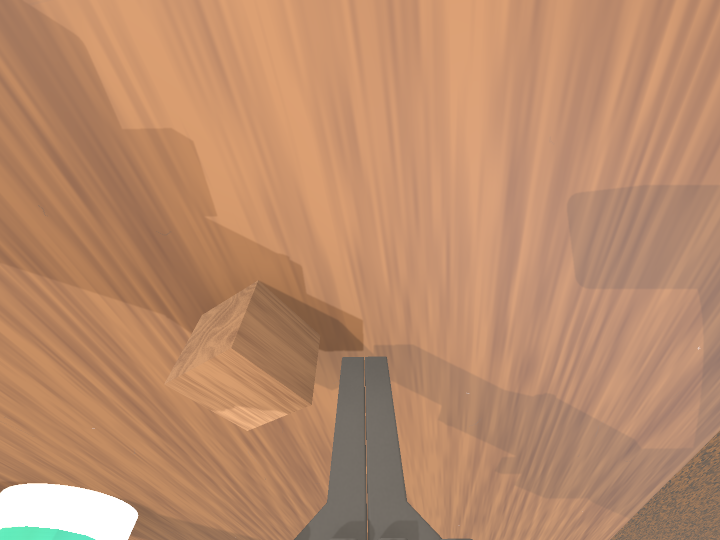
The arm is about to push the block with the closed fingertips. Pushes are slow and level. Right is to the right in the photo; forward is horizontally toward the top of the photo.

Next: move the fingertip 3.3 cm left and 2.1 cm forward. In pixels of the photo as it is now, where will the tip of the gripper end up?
(266, 333)

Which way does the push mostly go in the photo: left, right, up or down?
left

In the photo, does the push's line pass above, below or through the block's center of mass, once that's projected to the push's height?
Above it

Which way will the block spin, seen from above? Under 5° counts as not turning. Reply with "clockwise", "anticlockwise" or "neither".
anticlockwise
